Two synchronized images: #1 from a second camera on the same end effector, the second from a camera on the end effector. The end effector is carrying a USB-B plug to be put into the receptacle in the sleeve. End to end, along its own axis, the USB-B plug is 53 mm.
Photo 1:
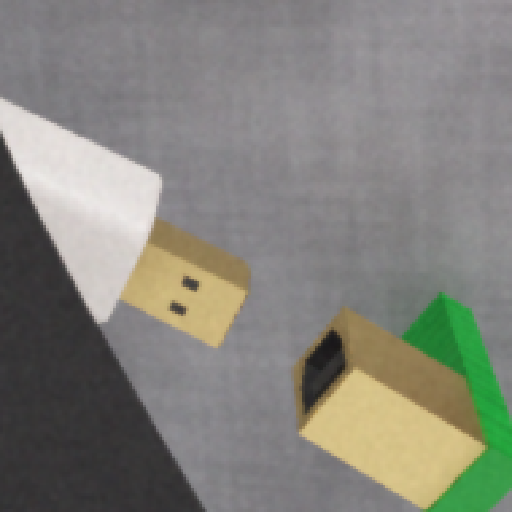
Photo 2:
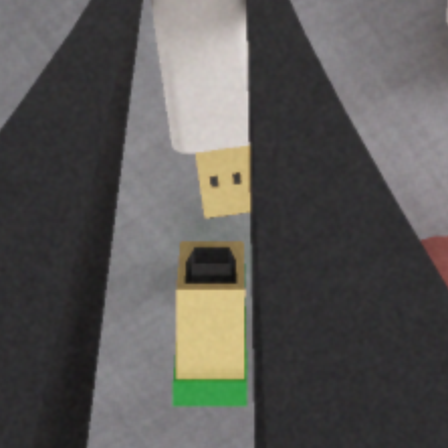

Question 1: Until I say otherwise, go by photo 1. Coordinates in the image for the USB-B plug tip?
[236, 300]
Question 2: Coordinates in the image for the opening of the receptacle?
[321, 368]
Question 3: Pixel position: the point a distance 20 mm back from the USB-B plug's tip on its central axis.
[68, 216]
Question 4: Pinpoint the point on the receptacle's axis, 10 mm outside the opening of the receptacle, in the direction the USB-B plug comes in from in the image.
[243, 320]
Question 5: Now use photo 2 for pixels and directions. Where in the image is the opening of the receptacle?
[211, 264]
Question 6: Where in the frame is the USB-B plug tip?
[230, 200]
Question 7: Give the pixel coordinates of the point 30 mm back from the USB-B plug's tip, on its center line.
[204, 15]
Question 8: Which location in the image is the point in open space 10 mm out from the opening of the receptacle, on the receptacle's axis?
[211, 208]
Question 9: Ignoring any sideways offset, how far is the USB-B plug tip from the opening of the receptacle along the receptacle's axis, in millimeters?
12.9 mm
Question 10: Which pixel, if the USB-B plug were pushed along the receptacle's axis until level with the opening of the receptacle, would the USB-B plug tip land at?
[230, 275]
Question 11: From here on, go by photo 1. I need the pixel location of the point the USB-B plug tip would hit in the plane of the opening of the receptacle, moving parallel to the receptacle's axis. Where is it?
[340, 362]
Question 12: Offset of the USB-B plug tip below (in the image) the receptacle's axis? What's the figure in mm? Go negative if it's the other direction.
-1.5
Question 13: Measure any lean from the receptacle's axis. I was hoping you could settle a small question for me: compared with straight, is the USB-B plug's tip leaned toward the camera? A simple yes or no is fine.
Yes
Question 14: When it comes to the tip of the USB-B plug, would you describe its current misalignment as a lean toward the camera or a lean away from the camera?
Toward
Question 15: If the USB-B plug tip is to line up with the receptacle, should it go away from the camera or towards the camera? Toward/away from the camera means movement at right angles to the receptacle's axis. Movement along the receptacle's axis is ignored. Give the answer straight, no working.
Away
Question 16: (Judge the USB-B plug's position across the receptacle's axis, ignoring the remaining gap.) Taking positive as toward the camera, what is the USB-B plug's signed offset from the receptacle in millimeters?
+3.5 mm
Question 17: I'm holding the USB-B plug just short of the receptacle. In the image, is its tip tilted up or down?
Up
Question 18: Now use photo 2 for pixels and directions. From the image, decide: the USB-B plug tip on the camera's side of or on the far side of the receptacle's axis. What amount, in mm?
Camera's side, 2.2 mm
